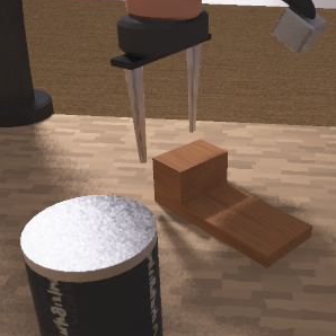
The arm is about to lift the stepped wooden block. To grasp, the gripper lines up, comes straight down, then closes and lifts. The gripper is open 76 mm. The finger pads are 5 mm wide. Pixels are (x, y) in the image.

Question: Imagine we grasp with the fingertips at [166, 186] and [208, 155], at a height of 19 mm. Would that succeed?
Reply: No.
